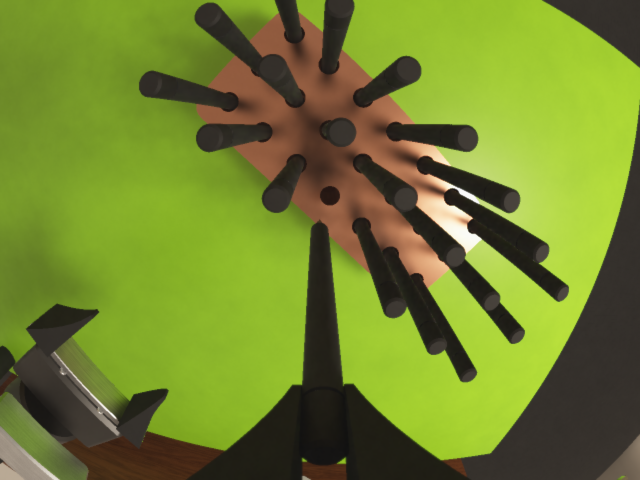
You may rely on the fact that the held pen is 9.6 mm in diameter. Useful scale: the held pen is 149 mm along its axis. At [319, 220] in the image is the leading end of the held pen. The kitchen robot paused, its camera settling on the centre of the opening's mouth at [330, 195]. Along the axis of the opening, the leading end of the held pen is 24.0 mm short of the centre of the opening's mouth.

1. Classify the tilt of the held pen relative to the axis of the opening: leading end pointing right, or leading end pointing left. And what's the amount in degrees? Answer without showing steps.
0°

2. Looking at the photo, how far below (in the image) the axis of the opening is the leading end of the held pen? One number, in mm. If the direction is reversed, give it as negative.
9.8

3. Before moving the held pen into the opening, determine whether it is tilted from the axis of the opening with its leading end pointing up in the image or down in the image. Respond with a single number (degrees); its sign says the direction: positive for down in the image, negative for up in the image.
0

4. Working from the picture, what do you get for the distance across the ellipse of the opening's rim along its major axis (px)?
20 px

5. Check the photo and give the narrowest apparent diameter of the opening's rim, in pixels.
19 px

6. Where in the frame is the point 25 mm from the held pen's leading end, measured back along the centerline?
[319, 234]

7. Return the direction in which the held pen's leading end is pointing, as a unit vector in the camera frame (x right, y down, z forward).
[-0.01, -0.35, 0.94]

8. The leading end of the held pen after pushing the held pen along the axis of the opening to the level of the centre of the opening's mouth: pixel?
[319, 210]
